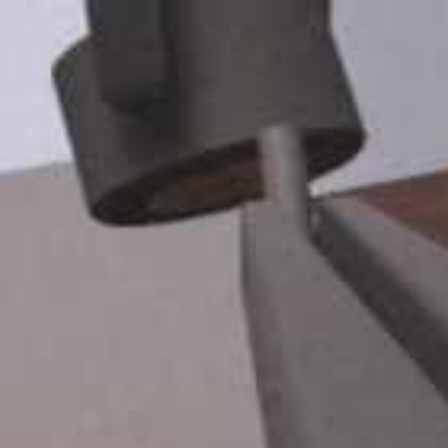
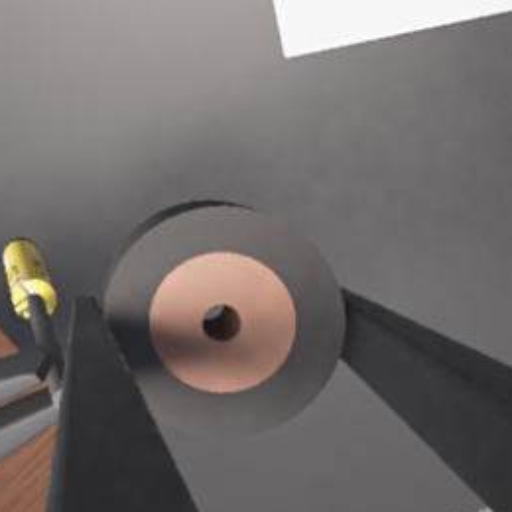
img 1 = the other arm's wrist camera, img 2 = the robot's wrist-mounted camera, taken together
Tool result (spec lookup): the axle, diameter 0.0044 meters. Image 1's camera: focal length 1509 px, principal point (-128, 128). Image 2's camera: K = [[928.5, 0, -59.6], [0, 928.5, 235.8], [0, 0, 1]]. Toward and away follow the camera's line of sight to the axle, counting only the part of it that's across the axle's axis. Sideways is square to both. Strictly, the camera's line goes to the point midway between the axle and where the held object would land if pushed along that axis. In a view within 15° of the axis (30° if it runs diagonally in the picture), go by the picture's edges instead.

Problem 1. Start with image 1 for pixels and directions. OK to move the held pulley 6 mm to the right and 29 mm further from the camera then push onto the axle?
Not yet. That move goes the wrong way. Tilt the held pulley's tail end 9 deg to the right and 5 deg further from the camera, pivoting on its leading end. Shift the held pulley 6 mm to the right and 29 mm nearer to the camera. Then guide it straight on.

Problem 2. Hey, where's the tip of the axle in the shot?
(279, 132)

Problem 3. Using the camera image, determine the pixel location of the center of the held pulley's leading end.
(228, 184)

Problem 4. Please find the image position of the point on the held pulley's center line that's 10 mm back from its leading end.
(204, 108)

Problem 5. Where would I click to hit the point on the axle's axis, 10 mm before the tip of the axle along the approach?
(266, 42)

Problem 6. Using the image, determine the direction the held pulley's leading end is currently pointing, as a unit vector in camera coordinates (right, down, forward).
[0.22, 0.93, -0.29]

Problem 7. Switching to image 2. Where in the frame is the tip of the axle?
(65, 400)

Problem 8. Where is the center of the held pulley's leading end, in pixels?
(206, 302)

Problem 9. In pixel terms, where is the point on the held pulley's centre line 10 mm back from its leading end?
(213, 312)

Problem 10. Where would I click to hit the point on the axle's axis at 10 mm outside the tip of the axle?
(72, 422)

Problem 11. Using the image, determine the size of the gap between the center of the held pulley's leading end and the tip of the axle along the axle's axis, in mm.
4

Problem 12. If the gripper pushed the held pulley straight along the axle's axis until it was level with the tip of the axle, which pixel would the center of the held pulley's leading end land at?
(201, 297)

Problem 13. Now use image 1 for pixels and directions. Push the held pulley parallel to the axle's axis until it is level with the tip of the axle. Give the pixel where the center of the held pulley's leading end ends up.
(231, 212)

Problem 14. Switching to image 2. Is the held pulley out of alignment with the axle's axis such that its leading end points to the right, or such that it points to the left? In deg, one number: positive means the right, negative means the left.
4

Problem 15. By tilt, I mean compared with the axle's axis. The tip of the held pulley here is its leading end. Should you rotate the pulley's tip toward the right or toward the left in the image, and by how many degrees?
Toward the left, 4°

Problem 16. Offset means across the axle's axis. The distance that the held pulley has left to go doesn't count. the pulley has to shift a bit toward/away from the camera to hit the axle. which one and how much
away, 4 mm

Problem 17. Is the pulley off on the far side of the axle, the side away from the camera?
No
